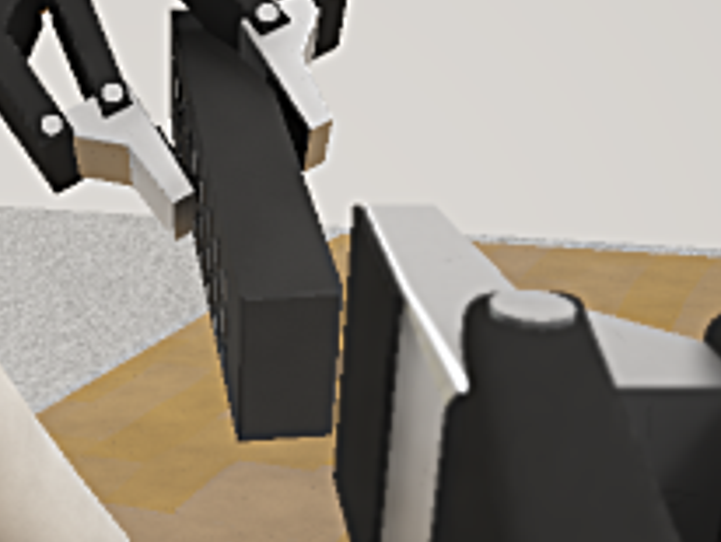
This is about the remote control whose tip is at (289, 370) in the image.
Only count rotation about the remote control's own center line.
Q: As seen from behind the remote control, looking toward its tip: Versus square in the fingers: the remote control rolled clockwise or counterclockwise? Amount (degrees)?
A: Counterclockwise, 18°
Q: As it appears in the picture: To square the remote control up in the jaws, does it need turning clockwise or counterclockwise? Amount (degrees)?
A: Counterclockwise, 18°
